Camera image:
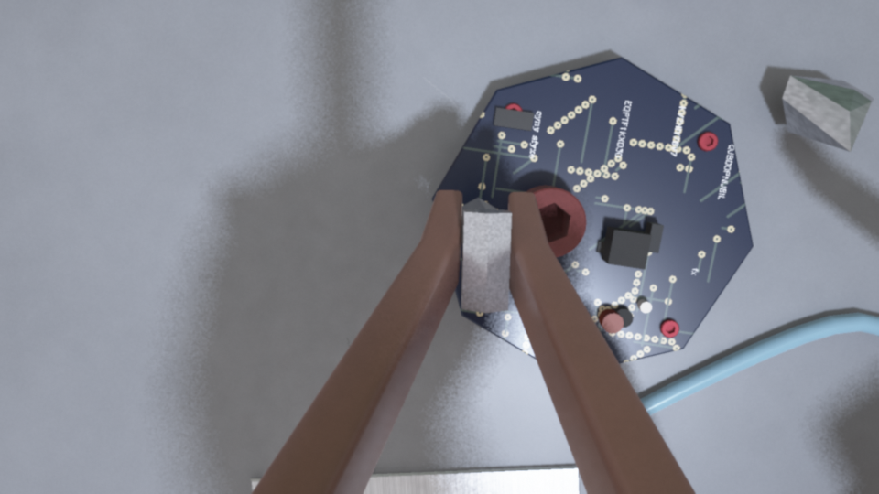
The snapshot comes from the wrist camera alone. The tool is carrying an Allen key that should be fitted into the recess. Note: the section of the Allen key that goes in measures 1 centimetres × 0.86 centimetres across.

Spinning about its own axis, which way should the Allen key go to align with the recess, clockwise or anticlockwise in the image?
It should go clockwise.
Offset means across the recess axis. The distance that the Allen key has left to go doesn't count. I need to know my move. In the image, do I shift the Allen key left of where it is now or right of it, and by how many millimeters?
Right of it, 19 mm
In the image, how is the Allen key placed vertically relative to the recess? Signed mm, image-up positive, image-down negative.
+2 mm
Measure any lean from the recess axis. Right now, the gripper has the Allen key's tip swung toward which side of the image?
Left
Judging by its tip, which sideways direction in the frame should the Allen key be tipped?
Right
